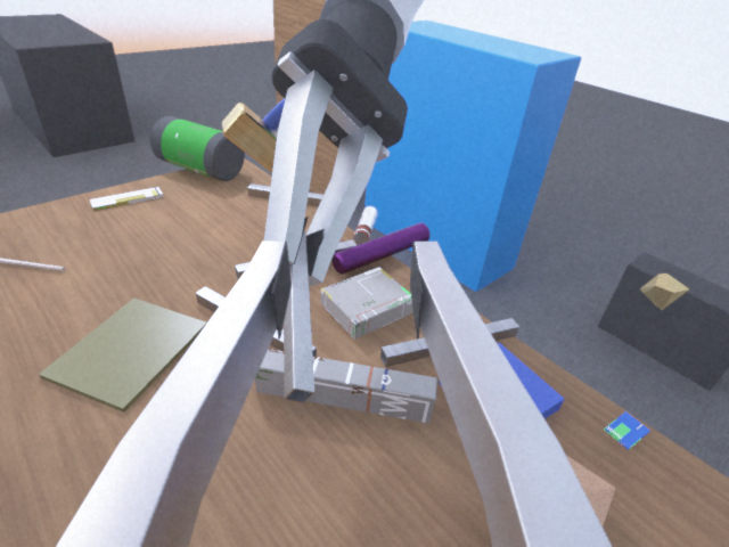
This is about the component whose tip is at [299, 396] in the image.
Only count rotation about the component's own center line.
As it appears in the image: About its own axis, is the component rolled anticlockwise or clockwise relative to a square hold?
anticlockwise
